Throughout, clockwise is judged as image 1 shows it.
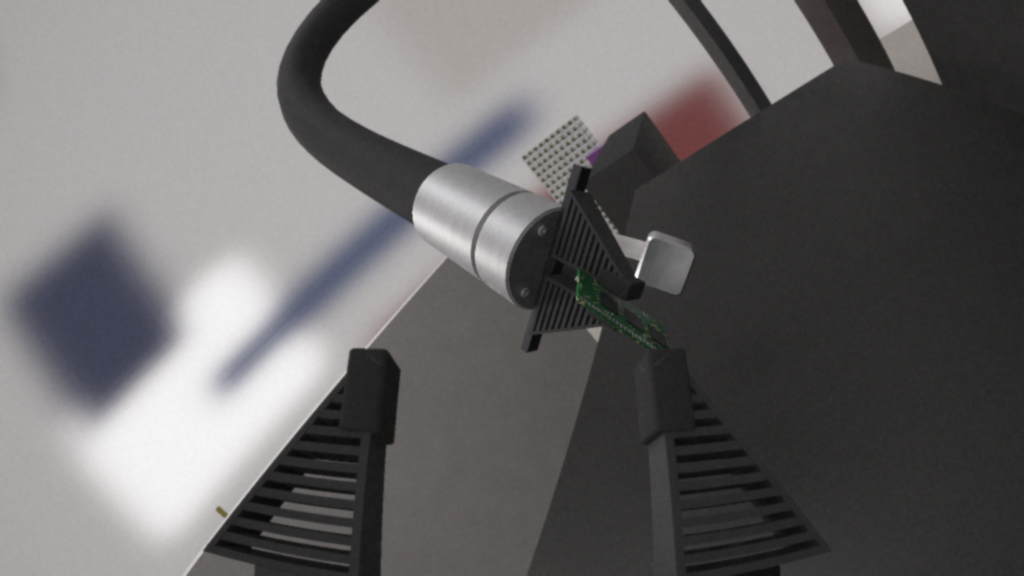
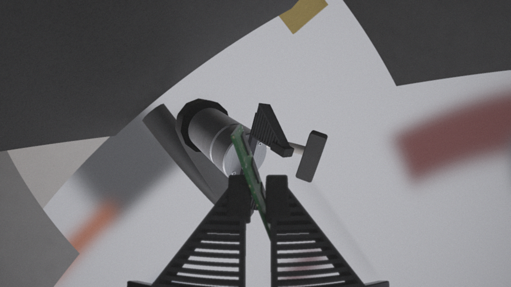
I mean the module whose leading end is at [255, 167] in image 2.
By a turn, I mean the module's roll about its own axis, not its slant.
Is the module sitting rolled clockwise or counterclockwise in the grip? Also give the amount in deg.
Clockwise, 19°

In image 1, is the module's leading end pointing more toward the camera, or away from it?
Toward
